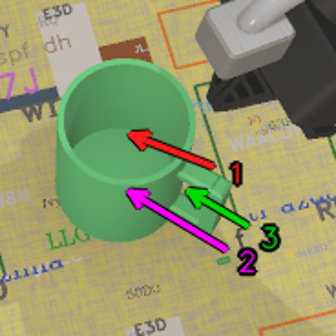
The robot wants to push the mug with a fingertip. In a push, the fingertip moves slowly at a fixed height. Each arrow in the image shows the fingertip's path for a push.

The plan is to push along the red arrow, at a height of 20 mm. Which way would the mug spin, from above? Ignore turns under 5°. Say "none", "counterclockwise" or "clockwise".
counterclockwise

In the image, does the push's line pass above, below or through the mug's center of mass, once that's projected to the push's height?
Above it

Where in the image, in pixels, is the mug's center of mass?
[130, 163]

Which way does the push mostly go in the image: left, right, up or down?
left

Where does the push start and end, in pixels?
From [212, 166] to [132, 135]
